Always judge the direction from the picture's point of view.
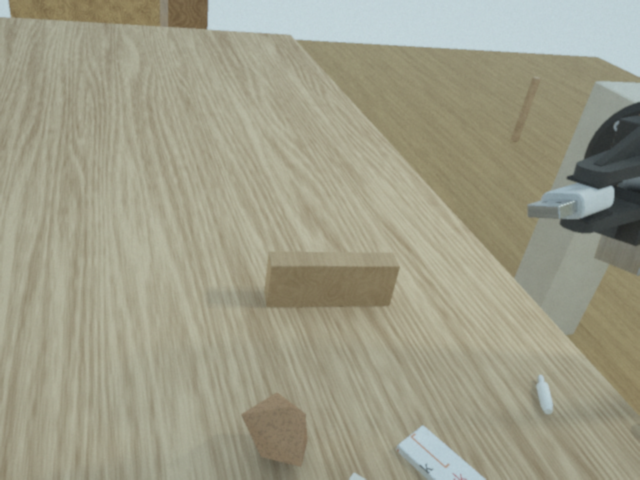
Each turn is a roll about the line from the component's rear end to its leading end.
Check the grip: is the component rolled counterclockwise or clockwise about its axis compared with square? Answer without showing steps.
counterclockwise
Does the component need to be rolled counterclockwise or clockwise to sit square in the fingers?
clockwise
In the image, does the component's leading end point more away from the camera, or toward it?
toward
